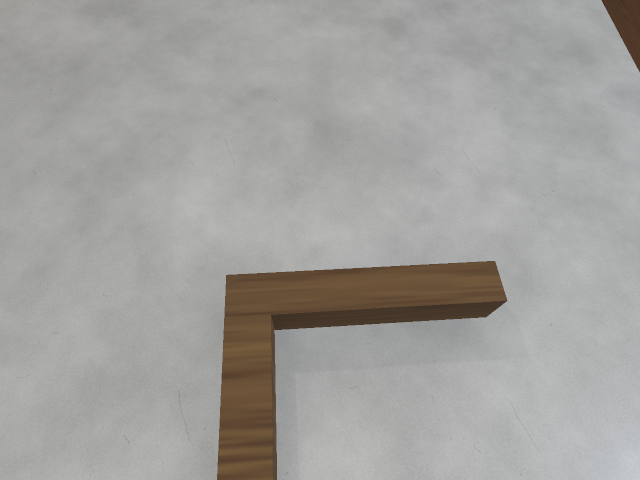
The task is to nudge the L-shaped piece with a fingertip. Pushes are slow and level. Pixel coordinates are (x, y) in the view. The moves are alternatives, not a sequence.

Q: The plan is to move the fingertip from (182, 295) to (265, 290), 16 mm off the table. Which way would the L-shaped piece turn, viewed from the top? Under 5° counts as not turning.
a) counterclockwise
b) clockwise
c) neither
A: b

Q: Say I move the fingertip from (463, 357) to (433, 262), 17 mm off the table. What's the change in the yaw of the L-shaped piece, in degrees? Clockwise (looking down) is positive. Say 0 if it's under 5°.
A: -21

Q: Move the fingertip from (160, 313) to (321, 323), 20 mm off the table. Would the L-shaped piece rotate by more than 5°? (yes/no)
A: no
